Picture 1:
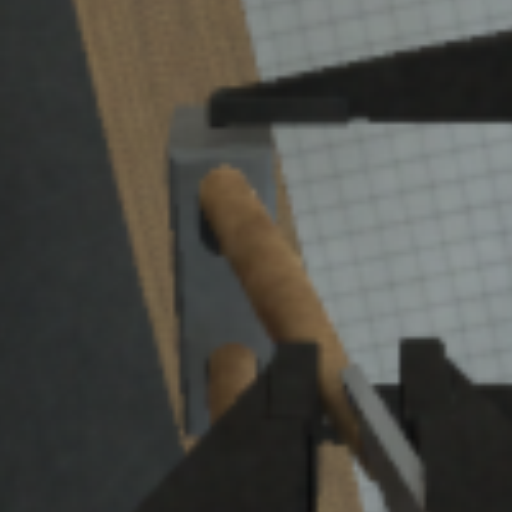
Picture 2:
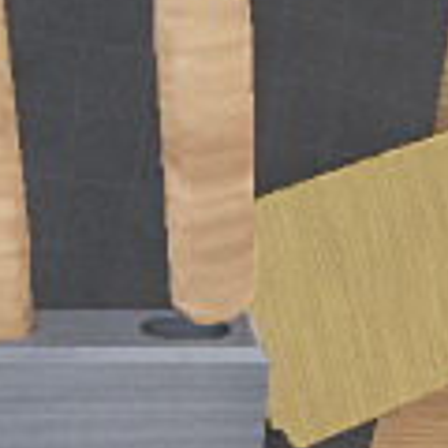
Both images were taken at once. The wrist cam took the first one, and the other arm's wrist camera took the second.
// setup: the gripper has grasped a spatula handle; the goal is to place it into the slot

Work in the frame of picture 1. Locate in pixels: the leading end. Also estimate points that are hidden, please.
(224, 196)
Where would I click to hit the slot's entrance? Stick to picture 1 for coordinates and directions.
(225, 217)
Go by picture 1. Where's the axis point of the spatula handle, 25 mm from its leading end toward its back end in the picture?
(250, 241)
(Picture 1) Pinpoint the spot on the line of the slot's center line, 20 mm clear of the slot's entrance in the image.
(225, 246)
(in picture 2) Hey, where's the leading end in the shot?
(213, 314)
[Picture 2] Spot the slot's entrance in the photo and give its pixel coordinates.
(186, 327)
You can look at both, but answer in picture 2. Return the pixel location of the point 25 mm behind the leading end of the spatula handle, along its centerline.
(209, 185)
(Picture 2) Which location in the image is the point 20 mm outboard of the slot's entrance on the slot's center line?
(189, 218)
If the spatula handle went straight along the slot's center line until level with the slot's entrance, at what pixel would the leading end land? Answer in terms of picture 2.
(213, 328)
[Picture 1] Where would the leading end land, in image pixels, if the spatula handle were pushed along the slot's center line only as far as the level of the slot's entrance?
(224, 193)
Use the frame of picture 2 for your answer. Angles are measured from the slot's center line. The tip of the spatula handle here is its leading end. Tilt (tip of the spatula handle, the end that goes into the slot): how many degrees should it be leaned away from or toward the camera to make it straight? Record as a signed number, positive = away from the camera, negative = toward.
-11°
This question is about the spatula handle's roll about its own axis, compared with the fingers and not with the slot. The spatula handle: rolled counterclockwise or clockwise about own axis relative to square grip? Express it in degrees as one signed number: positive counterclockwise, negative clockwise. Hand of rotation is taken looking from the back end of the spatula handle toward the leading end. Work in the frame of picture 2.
16
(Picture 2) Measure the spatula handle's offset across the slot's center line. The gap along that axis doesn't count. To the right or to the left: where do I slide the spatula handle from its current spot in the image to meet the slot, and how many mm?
To the left, 4.8 mm
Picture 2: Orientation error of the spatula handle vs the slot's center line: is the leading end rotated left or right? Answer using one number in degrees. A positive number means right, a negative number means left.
4
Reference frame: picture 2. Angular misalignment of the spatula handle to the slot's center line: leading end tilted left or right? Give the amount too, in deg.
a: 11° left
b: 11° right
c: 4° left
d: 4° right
d
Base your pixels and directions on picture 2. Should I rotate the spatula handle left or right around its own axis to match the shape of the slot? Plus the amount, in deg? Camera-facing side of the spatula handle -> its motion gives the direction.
17° left
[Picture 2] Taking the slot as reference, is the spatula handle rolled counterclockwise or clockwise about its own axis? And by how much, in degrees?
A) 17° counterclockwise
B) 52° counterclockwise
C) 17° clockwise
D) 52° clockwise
A
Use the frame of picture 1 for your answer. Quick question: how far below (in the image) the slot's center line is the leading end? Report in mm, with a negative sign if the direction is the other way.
-4.8
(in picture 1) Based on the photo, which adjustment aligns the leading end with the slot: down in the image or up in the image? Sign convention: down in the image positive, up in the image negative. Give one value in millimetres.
4.8
